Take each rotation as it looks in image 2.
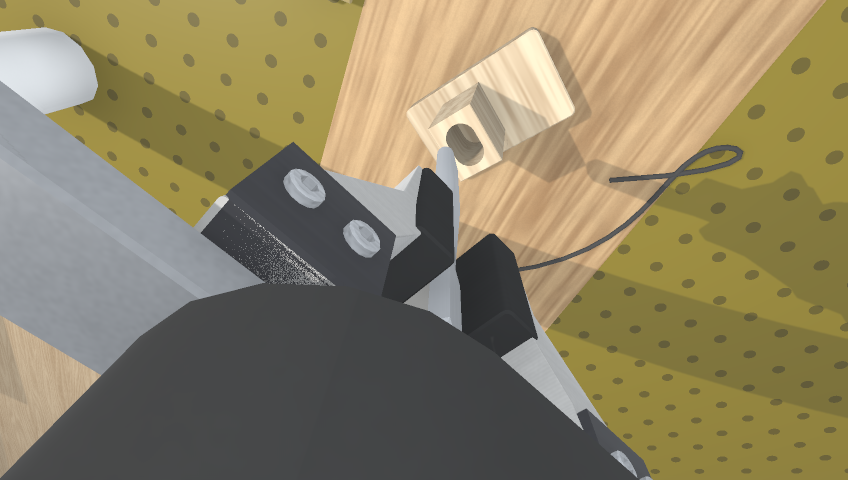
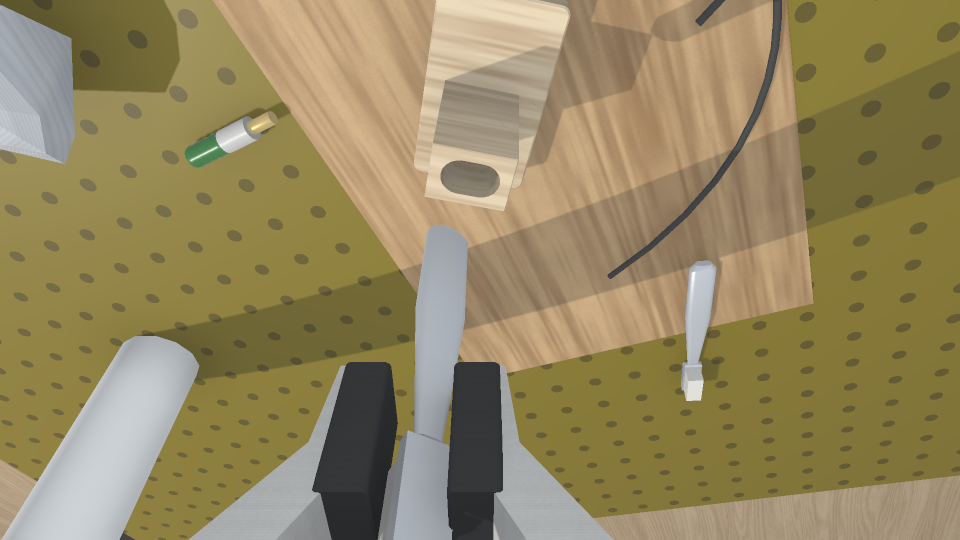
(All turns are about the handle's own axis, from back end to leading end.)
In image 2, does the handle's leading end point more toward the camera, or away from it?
away
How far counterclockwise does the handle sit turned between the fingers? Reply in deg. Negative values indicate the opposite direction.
-29
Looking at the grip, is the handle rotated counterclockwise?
no
